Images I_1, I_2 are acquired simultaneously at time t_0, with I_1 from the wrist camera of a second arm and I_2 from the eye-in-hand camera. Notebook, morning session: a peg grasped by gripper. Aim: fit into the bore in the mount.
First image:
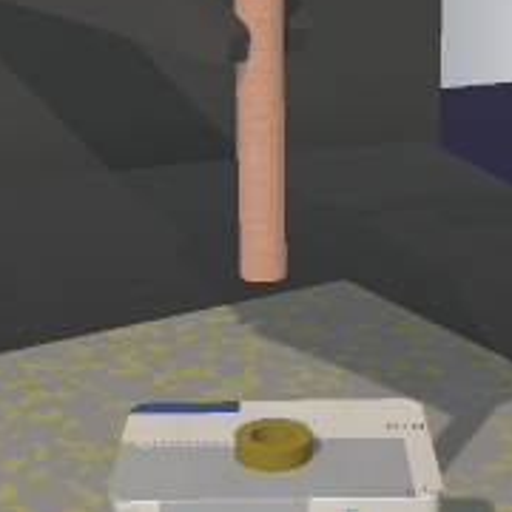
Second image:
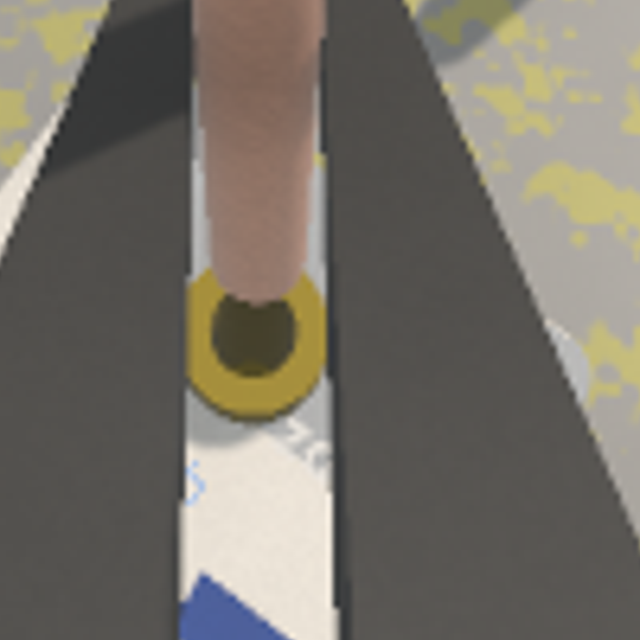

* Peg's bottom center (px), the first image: [263, 275]
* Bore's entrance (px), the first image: [273, 434]
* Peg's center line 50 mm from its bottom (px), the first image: [259, 41]
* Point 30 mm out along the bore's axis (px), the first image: [269, 309]
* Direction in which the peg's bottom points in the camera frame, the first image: [0.03, 0.94, 0.34]
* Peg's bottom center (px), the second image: [257, 251]
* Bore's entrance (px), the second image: [253, 330]
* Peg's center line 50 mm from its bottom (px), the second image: [257, 48]
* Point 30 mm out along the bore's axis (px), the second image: [256, 249]
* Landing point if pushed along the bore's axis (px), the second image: [253, 352]
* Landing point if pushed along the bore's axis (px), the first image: [267, 430]

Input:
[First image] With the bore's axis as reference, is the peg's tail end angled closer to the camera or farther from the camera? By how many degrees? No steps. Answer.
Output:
0°

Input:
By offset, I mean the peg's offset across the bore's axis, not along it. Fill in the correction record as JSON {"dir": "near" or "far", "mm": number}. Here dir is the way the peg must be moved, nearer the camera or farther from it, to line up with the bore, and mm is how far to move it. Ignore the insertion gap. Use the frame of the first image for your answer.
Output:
{"dir": "near", "mm": 2}

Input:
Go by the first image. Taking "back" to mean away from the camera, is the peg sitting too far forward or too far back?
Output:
too far back

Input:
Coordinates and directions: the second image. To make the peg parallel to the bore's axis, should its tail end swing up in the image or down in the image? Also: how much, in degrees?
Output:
0°
